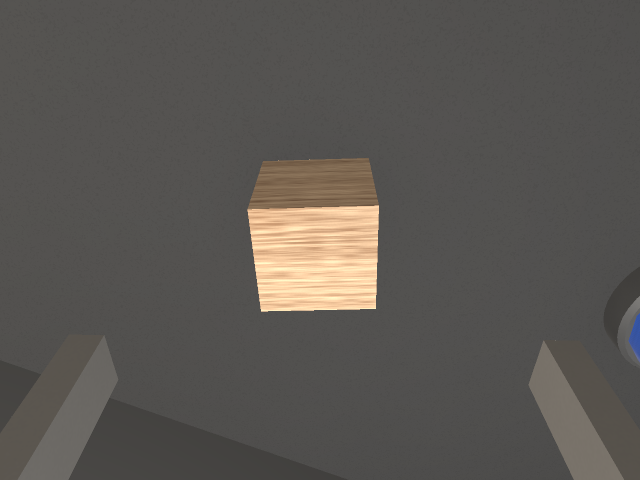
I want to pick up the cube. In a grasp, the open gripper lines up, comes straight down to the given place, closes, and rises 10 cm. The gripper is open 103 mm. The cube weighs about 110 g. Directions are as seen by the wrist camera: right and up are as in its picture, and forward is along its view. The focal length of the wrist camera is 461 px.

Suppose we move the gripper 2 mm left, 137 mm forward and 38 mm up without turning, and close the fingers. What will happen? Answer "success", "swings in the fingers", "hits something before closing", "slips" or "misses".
success

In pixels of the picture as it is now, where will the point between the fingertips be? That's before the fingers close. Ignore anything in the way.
(316, 223)

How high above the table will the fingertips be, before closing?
20 mm

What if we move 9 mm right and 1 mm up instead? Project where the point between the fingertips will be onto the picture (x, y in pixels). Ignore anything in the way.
(360, 356)

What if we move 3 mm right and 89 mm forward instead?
(329, 307)

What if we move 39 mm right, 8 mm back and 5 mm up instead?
(497, 348)

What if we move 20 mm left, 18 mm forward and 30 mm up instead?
(250, 238)

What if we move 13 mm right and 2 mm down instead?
(377, 368)

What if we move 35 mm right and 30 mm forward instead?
(435, 335)

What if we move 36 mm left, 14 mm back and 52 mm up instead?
(154, 133)

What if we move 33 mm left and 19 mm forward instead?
(204, 342)
